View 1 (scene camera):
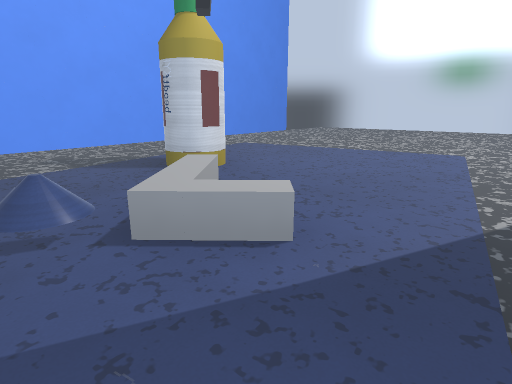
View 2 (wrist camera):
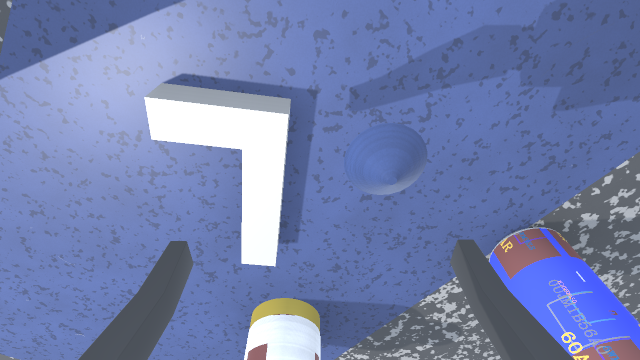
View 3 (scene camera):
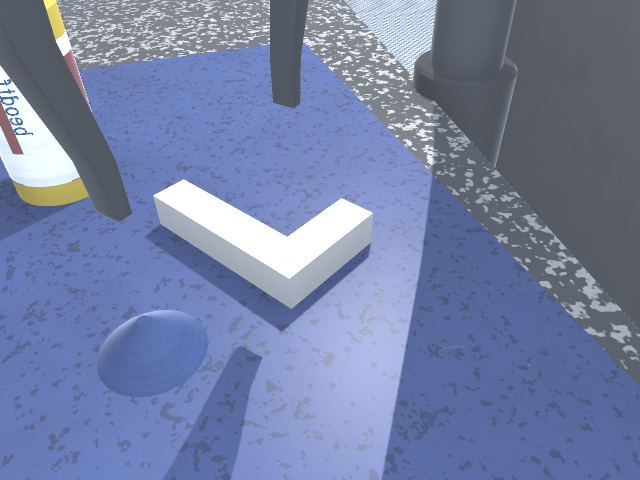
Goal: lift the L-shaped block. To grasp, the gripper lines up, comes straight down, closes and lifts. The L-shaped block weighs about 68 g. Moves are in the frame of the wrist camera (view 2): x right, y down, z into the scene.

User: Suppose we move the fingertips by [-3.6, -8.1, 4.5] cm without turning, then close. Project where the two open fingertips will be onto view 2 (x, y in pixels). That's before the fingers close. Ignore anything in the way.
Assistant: [151, 64] and [340, 64]

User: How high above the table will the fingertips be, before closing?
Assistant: 1.1 cm

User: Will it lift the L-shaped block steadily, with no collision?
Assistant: No
